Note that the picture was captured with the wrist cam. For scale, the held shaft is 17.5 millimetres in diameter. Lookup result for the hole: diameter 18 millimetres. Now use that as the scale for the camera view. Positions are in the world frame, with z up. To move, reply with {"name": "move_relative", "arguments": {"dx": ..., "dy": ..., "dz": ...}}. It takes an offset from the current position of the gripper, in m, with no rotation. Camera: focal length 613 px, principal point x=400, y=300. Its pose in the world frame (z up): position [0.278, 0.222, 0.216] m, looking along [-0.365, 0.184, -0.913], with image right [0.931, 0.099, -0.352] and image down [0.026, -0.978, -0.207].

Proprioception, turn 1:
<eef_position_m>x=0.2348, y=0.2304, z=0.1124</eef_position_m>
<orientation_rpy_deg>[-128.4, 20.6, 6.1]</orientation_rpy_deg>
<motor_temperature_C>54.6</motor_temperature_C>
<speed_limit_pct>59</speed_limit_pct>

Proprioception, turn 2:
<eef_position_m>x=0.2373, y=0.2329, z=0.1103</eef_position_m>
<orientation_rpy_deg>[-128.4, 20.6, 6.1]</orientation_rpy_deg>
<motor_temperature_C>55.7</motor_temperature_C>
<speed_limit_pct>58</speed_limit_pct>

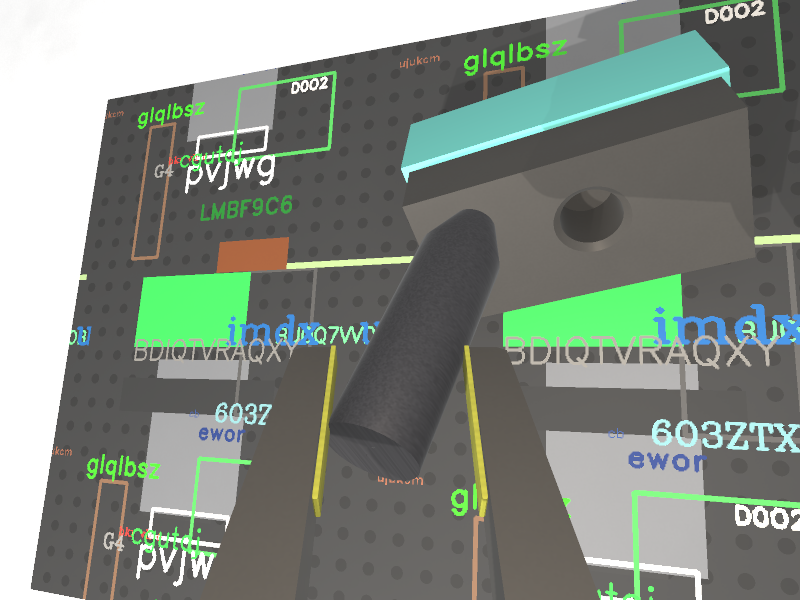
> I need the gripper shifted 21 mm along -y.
{"name": "move_relative", "arguments": {"dx": 0.0000, "dy": -0.0210, "dz": 0.0000}}

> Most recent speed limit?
58%
